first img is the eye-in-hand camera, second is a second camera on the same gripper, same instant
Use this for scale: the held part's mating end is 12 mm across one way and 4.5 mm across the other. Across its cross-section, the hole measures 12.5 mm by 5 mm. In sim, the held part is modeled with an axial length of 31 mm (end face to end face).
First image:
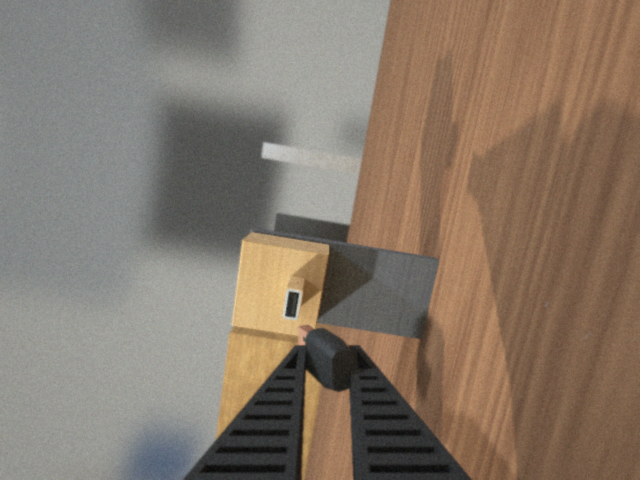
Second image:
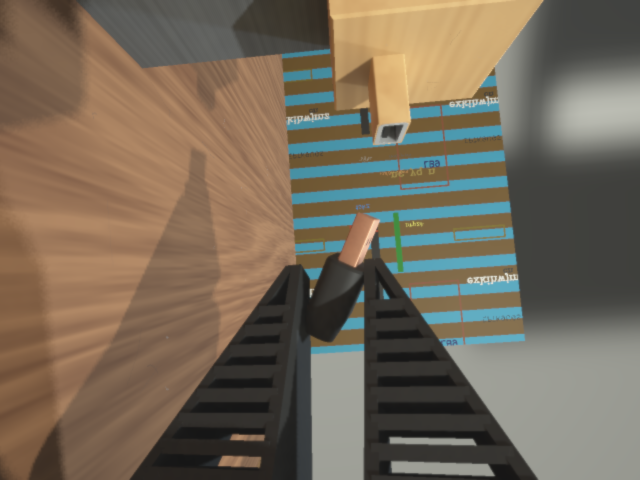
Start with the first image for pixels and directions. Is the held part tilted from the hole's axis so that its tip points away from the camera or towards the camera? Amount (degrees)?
away, 13°
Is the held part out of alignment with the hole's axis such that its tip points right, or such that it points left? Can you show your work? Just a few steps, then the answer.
Tip at (303, 339)
30 mm back along its center line: (341, 369)
If it were straight, that would be at (296, 386)
The difference has a component of 41.6 px right
At about 3.15 px/mm, that's 41.6 / 3.15 = 13.2 mm
Its back end leans asin(13.2 / 30) = 26° that way, so its tip points left
Final answer: left
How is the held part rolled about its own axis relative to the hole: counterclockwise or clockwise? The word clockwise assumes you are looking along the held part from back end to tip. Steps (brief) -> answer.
Across its tip, its midline runs from (303, 325) to (304, 354)
Matched to the hole, that would run from (305, 324) to (301, 354)
So it's rolled about 10° counterclockwise
Final answer: counterclockwise
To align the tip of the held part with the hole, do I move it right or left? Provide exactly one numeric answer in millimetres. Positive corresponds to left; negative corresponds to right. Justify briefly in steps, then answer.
Tip at (303, 339), hole at (292, 304)
Gap along the axis ≈ 21.4 mm
Pushed straight in, it lands at (306, 317)
Its miss has a component of 16.8 px right
Scale that way ≈ 2.18 px/mm
Offset = 16.8 / 2.18 = 7.7 mm
Final answer: 7.7
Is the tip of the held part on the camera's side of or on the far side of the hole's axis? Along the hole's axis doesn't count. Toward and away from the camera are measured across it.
far side
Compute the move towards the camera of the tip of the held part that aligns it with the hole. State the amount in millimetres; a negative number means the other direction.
4.7
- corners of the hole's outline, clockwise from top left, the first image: (288, 290), (299, 292), (295, 318), (284, 316)
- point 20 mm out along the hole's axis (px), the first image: (287, 323)
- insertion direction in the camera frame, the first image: [0.00, -0.17, 0.98]
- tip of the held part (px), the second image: (369, 216)
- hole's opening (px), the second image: (390, 134)
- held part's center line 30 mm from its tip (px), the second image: (322, 327)
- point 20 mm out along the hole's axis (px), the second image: (397, 211)
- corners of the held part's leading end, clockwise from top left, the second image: (357, 212), (364, 213), (380, 219), (375, 219)
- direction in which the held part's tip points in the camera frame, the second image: [0.37, -0.92, -0.14]
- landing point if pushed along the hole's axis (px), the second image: (362, 129)
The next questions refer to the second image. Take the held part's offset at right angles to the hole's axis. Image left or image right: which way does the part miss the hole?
Image left
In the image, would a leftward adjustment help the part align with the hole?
No
